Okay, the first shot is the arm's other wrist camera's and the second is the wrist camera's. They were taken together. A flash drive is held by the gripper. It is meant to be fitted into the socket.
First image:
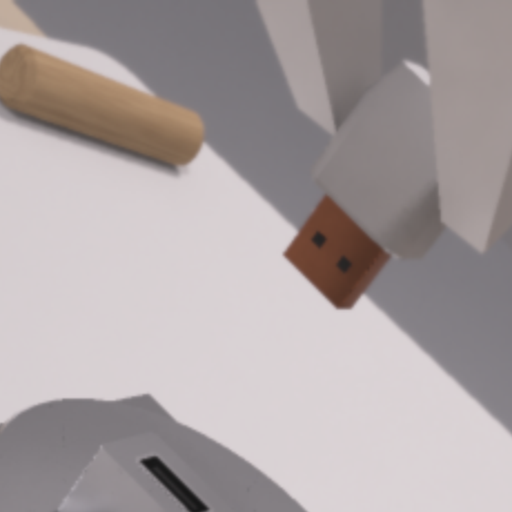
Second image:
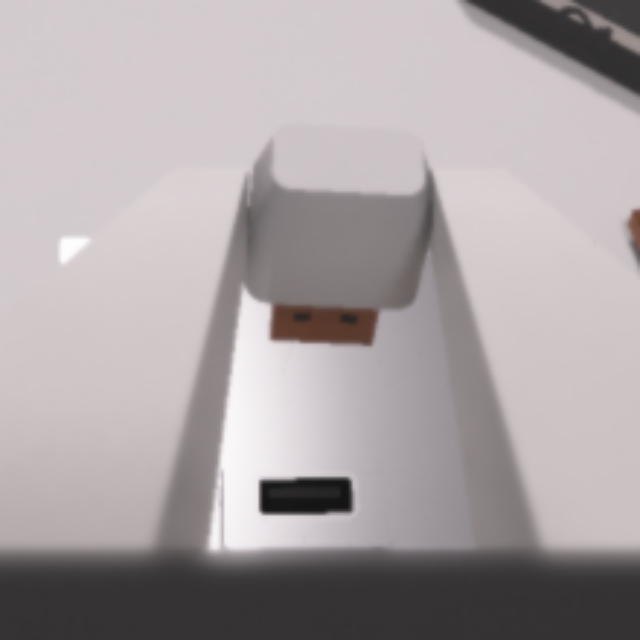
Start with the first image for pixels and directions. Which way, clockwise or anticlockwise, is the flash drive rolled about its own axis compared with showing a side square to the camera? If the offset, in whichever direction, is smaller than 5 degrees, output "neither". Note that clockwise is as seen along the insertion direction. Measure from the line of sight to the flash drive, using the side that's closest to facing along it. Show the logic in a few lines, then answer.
Across its tip, its midline runs from (288, 255) to (344, 310)
Square to the camera, that would run from (282, 257) to (349, 308)
So it's rolled about 22° clockwise
Final answer: Clockwise
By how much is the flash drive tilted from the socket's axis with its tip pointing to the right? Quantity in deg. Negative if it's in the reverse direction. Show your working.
Tip at (316, 282)
20 mm back along its center line: (397, 172)
If it were straight, that would be at (397, 172)
The difference has a component of 0.0 px to the left
At about 7.35 px/mm, that's 0.0 / 7.35 = 0.0 mm
Its rear end leans asin(0.0 / 20) = 0° that way
Final answer: 0
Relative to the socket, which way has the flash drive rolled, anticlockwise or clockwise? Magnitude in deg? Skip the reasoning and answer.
Clockwise, 3 degrees
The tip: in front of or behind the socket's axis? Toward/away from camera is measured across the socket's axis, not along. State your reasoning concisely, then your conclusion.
The first image: tip at (316, 282), socket at (174, 485)
The second image: tip at (321, 327), socket at (305, 496)
Let g be the gap along the axis, d the offset away from the first image's camera, and s the offset to the right in the first image
s ≈ -1.0 mm
In the first image it looks 35.9 mm out along the axis: 0.87 g + 0.5 d = 35.9
In the second image it looks -1.6 mm across the axis (right is positive): -0.52 d + 0.86 s = -1.6
Solving: g = 40.4 mm, d = 1.4 mm
Final answer: Behind
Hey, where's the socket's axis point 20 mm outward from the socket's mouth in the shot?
(243, 392)
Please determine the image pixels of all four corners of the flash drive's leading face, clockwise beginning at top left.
(280, 254), (296, 255), (351, 310), (337, 310)
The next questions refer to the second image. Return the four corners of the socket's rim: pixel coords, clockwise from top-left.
(258, 478), (351, 477), (354, 514), (258, 515)
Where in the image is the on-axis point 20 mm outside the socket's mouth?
(318, 422)
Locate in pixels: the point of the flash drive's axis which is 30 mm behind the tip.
(346, 171)
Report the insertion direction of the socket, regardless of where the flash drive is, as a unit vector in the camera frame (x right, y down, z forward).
[-0.09, 0.68, 0.72]
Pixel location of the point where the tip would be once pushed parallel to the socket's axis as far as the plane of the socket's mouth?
(295, 488)
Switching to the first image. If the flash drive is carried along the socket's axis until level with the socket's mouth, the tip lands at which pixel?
(172, 478)
